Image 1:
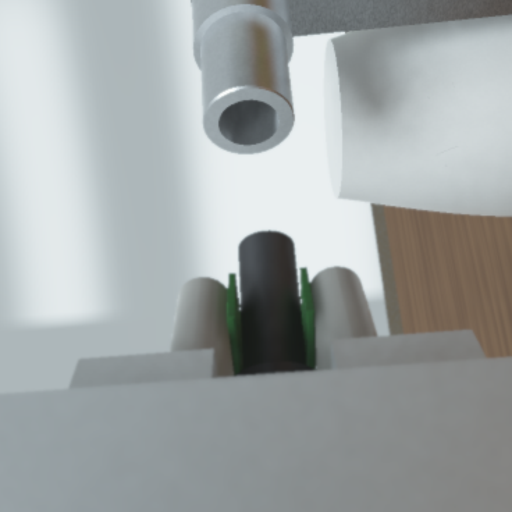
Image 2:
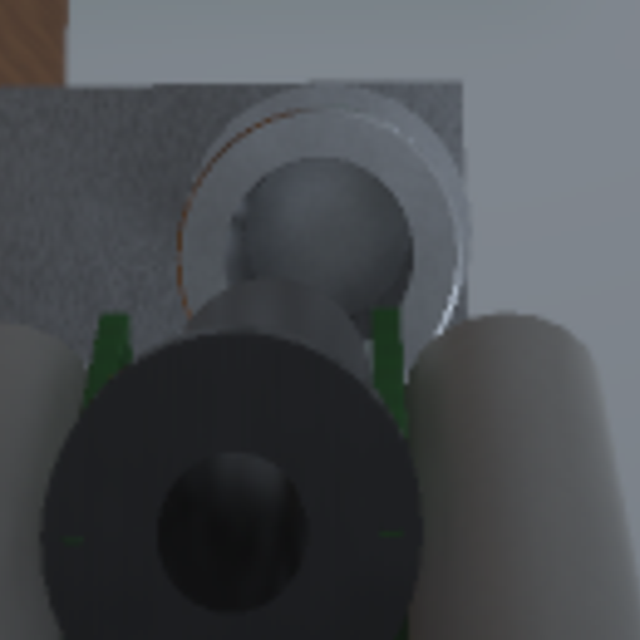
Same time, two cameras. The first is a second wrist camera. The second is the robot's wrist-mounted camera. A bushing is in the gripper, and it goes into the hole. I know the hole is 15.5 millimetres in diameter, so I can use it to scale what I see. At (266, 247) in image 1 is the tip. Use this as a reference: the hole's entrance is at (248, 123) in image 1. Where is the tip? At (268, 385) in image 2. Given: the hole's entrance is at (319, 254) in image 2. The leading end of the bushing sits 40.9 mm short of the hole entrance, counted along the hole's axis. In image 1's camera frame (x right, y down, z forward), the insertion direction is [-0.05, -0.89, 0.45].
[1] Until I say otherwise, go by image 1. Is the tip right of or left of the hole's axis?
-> right
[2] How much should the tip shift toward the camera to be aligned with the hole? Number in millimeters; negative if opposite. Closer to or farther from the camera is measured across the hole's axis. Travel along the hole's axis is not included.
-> -4.4
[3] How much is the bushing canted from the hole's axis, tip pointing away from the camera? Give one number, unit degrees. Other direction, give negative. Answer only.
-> 3
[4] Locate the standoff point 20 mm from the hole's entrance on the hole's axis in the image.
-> (253, 186)
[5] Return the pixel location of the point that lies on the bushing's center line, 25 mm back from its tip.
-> (273, 349)
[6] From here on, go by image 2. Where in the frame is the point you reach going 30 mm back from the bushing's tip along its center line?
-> (237, 510)
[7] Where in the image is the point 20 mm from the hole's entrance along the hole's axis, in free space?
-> (311, 277)
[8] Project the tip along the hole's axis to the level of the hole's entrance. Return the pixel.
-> (295, 312)
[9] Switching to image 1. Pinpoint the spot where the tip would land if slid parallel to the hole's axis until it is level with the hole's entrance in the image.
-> (255, 109)
